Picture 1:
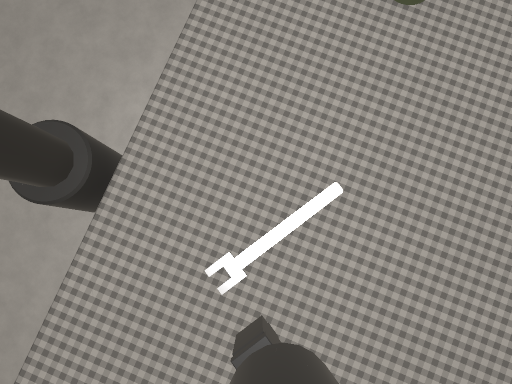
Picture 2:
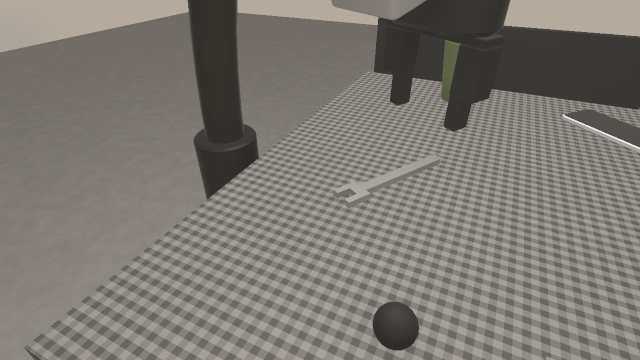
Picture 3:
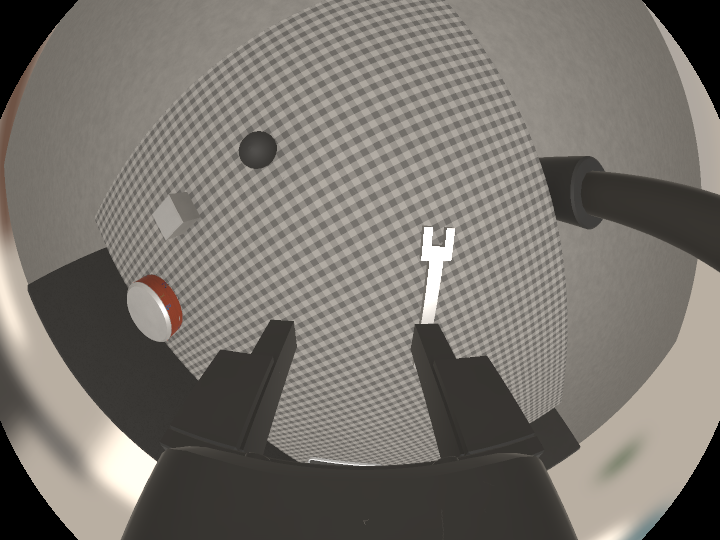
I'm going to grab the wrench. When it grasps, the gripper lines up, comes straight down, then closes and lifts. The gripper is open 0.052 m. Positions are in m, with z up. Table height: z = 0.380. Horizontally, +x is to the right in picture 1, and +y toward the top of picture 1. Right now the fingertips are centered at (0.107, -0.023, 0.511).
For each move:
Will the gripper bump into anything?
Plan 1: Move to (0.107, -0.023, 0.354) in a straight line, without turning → Yes
